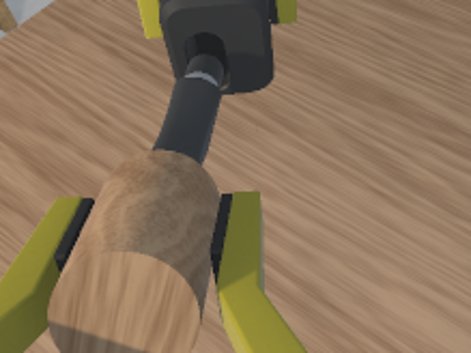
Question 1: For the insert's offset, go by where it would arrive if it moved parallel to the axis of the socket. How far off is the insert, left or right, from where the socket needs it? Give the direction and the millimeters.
1 mm left
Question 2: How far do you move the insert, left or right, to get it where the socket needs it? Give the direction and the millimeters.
1 mm right
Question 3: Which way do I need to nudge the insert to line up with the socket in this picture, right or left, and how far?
Right, 1 mm
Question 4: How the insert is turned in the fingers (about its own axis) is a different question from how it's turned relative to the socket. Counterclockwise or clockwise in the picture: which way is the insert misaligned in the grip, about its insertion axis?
clockwise
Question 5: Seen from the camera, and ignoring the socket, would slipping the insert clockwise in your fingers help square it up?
No
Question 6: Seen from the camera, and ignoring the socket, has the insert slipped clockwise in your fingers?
Yes
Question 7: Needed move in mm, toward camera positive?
2 mm
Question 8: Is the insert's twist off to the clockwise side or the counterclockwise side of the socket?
clockwise
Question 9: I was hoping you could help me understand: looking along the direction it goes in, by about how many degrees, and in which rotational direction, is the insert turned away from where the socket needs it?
18° clockwise
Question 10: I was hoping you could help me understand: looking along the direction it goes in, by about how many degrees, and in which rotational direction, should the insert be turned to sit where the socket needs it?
18° counterclockwise
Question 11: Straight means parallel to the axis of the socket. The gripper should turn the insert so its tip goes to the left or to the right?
So the tip goes to the left.
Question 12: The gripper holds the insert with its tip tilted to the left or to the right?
The tip is tilted to the right.
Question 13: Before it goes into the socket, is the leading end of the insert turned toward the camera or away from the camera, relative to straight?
away
